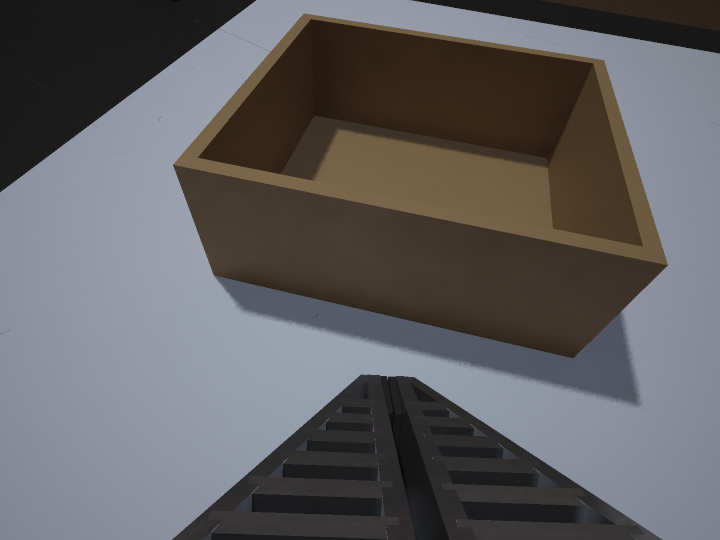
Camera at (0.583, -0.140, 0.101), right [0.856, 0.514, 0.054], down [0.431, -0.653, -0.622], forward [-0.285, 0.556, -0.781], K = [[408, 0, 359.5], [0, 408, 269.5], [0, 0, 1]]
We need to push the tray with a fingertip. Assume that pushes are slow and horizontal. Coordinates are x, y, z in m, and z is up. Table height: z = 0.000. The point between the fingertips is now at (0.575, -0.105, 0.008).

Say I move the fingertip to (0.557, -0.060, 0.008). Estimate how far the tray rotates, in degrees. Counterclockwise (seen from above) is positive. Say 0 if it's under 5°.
0
